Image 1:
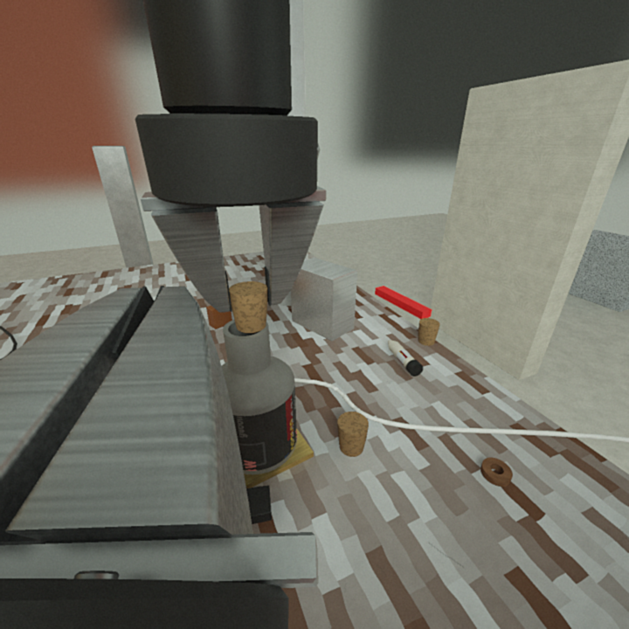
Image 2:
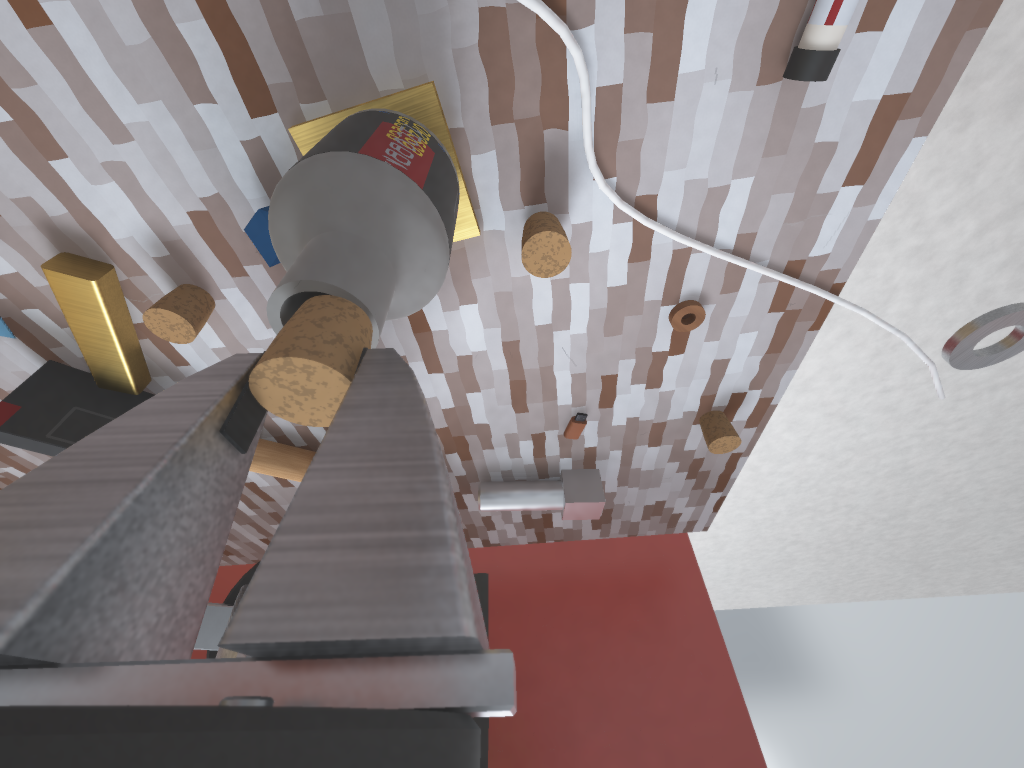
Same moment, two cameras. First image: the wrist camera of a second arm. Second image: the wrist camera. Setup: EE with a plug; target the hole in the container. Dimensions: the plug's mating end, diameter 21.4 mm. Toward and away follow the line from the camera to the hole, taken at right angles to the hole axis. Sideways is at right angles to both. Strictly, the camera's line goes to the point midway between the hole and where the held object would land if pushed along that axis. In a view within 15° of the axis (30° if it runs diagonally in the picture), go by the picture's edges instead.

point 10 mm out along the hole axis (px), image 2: (312,351)
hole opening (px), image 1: (245,327)
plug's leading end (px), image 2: (336,324)
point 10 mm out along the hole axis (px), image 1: (244,313)
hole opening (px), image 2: (324,326)
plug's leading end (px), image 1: (251,325)
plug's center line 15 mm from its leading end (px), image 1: (249,303)
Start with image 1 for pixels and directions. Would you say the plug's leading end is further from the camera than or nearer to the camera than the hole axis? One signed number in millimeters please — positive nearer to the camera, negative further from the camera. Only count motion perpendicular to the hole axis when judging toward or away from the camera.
-1
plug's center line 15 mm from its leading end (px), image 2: (320,363)
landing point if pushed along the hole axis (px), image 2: (336,324)
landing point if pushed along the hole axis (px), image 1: (251,326)
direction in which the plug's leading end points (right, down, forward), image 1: [-0.02, 0.89, 0.46]
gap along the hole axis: 0 mm
